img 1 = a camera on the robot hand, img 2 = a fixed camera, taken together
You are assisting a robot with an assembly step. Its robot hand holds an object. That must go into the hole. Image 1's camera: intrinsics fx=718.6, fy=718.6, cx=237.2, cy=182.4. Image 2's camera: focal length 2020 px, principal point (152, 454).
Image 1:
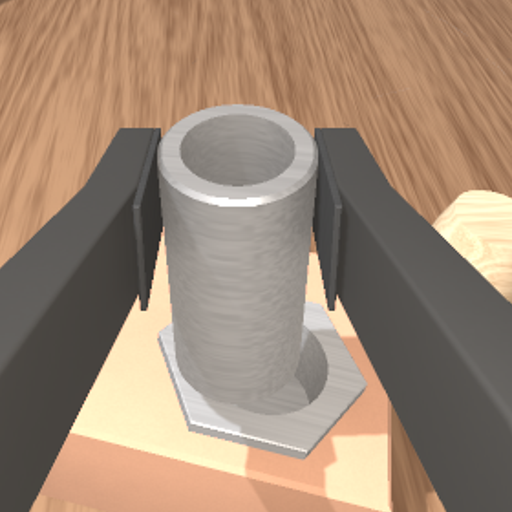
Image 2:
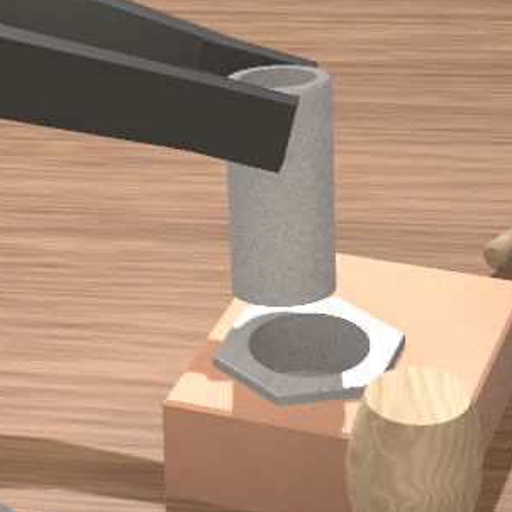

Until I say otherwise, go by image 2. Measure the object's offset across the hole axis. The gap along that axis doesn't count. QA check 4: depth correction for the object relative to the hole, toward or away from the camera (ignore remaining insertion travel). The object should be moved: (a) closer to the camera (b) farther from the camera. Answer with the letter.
a

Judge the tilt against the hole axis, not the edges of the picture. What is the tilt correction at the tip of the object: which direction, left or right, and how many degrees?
Left, 2°

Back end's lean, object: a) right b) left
b

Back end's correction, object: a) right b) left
a

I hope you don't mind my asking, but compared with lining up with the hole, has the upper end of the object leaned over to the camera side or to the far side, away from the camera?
Far side

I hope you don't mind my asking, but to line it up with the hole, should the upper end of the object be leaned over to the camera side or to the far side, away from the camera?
Camera side

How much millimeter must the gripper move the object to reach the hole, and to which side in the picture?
8 mm to the right
